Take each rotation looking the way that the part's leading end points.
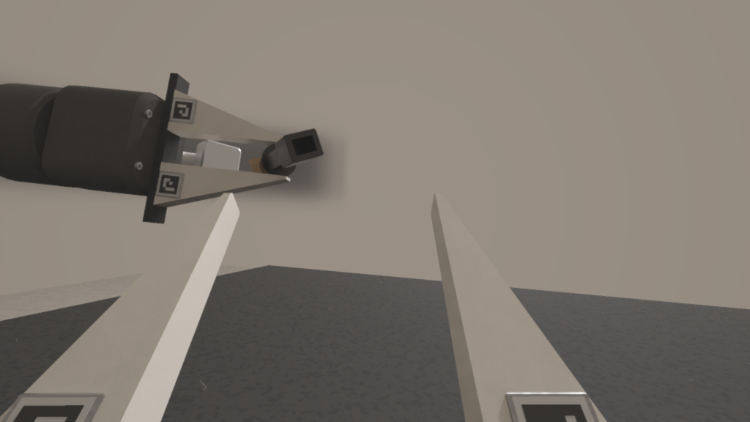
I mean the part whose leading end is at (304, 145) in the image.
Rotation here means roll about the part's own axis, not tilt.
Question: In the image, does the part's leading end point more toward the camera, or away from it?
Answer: Toward

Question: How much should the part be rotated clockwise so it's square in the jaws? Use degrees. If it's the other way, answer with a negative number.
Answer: -27.4
